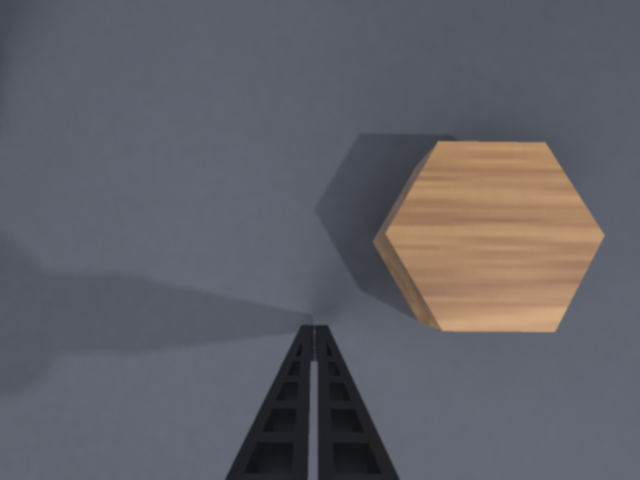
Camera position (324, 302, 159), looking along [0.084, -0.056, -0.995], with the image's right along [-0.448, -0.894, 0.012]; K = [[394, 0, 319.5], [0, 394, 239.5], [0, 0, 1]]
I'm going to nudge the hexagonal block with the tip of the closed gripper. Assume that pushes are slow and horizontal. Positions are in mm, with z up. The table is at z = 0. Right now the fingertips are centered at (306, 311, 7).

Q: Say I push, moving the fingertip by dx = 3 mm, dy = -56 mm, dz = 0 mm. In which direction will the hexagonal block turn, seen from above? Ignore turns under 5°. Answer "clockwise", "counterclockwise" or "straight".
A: straight
